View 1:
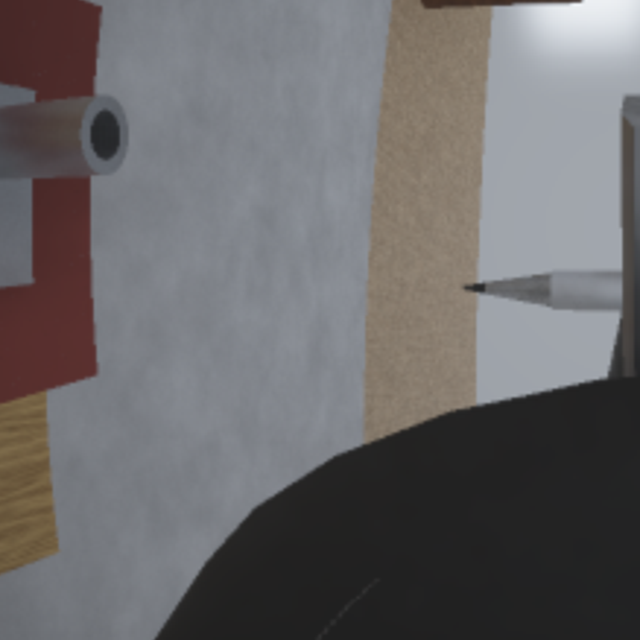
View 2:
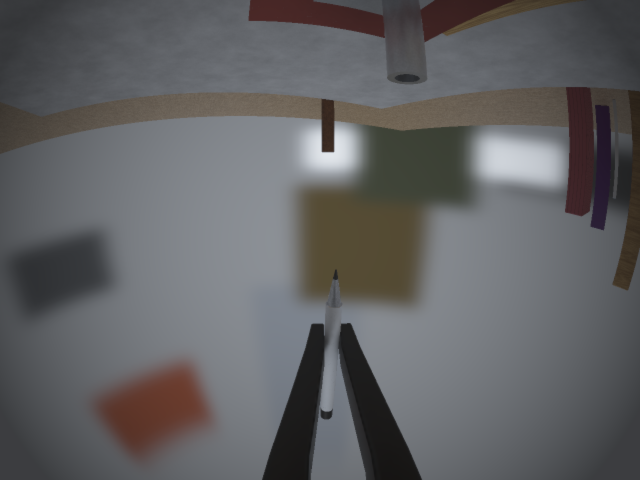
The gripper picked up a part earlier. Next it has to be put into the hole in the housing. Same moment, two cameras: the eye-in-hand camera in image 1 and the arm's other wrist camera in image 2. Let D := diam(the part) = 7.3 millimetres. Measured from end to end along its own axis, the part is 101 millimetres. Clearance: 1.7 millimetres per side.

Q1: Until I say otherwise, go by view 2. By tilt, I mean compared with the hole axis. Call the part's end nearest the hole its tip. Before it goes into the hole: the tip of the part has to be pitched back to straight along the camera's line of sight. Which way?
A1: Away from the lens
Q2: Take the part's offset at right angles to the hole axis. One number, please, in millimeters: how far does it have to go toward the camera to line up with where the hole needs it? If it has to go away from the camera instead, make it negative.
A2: -11.9 mm
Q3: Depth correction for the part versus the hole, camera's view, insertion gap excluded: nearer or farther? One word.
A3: farther
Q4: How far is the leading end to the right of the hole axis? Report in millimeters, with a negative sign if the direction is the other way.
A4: -28.0
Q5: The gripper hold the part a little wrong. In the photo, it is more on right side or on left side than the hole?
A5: Left side
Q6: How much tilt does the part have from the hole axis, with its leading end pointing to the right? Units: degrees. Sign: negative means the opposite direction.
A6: 2
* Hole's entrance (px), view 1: (105, 135)
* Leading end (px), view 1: (463, 287)
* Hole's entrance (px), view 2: (407, 78)
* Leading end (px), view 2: (336, 269)
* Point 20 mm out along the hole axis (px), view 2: (408, 123)
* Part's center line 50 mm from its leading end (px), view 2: (330, 359)
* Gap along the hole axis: 80.4 mm
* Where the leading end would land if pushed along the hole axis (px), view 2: (336, 67)
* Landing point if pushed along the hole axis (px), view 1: (112, 278)
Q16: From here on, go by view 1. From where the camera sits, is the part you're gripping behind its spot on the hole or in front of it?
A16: Behind
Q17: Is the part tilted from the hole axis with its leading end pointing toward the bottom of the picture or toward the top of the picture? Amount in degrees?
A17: Up, 1°
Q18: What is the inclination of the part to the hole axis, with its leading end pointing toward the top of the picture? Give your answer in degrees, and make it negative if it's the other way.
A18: 1
